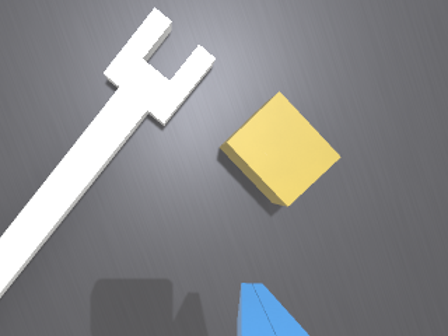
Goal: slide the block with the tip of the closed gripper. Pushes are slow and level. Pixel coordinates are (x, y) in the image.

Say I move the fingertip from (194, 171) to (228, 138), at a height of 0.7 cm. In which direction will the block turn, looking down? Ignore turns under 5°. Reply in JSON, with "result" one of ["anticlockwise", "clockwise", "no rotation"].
{"result": "clockwise"}
